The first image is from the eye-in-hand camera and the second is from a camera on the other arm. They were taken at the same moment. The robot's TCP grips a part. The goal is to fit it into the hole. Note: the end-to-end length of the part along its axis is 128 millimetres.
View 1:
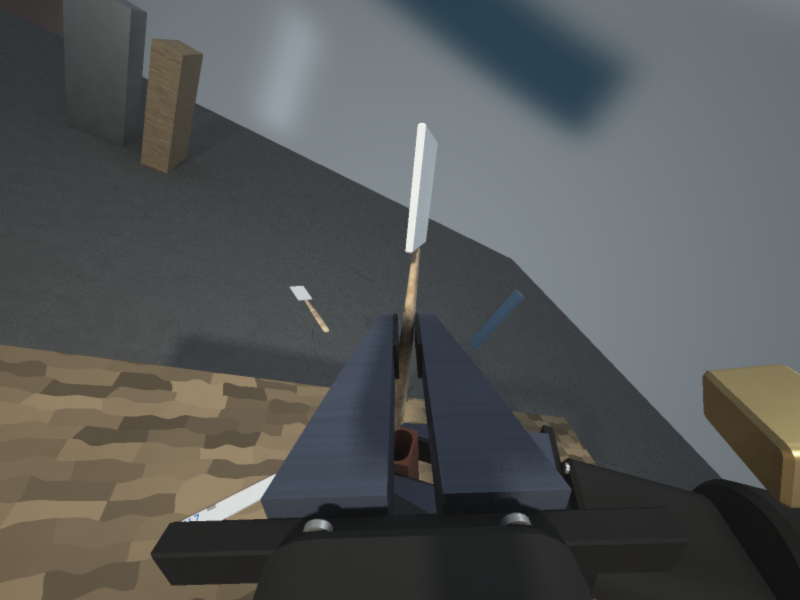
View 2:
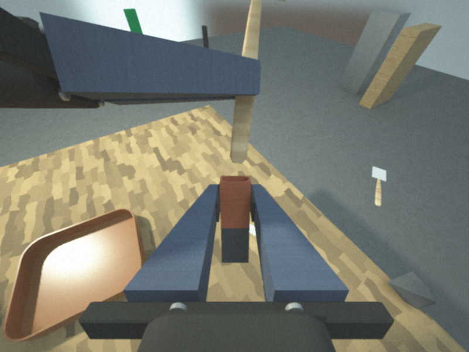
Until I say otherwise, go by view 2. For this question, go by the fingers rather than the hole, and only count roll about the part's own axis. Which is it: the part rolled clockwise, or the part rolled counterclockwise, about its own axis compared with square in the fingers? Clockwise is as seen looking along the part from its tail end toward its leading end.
clockwise

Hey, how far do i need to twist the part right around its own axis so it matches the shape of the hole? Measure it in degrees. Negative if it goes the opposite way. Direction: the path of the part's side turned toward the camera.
-2

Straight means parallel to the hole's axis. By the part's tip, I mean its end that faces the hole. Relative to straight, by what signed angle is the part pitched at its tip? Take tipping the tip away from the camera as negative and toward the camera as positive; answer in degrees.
-6°

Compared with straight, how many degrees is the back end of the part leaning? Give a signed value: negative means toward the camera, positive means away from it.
-6°

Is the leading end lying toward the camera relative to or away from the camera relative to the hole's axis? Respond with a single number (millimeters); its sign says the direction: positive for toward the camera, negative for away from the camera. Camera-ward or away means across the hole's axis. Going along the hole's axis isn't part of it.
-1.0

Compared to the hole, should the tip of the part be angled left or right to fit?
Right.

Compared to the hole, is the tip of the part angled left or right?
Left.

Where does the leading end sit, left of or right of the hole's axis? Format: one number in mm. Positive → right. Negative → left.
1.4

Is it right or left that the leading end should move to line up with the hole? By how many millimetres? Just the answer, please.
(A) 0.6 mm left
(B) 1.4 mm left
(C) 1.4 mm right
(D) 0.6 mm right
B
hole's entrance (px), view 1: (399, 444)
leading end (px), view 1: (397, 424)
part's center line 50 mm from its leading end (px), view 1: (407, 333)
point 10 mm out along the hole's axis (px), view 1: (398, 429)
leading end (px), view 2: (237, 162)
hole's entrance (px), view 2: (235, 178)
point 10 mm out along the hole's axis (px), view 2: (235, 165)
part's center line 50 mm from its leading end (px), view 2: (246, 82)
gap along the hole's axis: 11.5 mm
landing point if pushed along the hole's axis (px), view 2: (237, 178)
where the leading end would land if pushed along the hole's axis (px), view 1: (398, 441)
